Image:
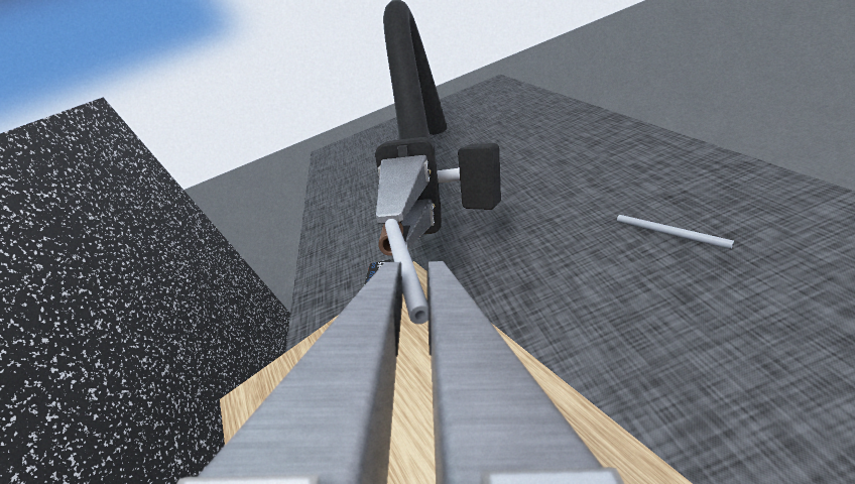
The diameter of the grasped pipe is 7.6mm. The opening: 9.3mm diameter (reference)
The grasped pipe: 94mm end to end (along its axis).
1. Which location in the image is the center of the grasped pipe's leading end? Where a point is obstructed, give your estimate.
(391, 224)
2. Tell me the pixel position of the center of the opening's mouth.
(390, 245)
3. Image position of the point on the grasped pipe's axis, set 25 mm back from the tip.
(396, 240)
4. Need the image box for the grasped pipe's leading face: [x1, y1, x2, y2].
[385, 218, 397, 230]
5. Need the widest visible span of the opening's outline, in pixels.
15 px
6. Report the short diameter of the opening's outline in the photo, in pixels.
14 px
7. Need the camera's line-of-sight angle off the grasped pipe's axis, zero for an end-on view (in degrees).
20 degrees
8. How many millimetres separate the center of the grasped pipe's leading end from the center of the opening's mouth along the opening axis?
5.7 mm
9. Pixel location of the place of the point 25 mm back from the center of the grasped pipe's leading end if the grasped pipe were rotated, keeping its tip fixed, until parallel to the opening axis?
(388, 240)
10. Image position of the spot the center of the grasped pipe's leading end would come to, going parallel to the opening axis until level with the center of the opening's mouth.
(392, 221)
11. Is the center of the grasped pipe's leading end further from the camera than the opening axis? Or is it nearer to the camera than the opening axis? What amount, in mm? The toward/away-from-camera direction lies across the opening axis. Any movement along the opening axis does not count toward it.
Nearer, 15.5 mm
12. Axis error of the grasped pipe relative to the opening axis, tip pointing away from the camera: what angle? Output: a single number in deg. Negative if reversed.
2
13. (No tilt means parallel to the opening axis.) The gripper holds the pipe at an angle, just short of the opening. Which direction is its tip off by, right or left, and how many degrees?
Left, 9 degrees
